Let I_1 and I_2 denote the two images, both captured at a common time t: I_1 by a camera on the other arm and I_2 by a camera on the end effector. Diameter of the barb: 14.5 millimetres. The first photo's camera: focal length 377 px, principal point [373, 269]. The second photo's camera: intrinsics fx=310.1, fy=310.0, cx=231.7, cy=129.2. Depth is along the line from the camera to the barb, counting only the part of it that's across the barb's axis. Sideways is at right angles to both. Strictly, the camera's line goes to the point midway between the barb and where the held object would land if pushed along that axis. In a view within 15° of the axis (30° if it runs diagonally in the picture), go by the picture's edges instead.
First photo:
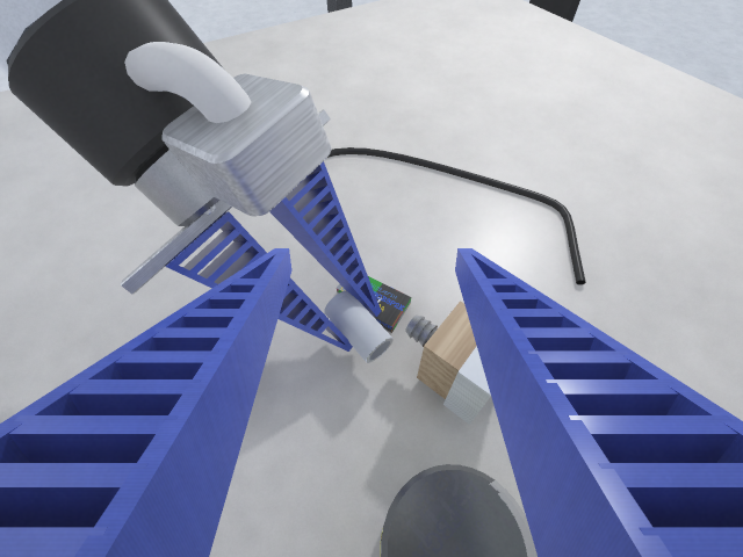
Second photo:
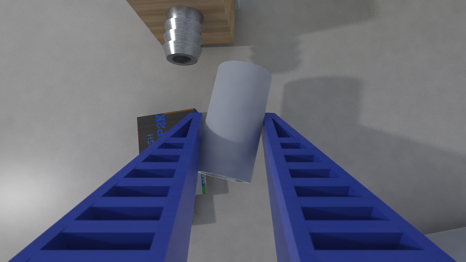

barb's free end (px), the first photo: [411, 323]
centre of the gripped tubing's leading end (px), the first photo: [380, 350]
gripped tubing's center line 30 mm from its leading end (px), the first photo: [346, 312]
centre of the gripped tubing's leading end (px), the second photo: [245, 72]
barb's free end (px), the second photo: [182, 59]
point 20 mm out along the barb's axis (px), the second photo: [178, 113]
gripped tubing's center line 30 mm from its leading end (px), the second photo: [227, 153]
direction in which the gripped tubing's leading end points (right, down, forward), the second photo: [0.21, -0.95, 0.21]
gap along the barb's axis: 4.3 mm
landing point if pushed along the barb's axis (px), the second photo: [245, 61]
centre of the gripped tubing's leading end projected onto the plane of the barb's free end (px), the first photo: [386, 355]

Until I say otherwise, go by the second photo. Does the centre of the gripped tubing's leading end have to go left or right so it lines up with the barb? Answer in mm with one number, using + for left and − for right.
23.1

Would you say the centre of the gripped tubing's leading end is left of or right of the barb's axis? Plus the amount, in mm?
right, 23.1 mm

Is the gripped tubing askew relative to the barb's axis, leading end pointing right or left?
right

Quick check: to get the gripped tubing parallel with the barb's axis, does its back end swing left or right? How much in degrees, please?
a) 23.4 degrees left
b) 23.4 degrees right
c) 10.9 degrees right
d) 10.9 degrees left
c
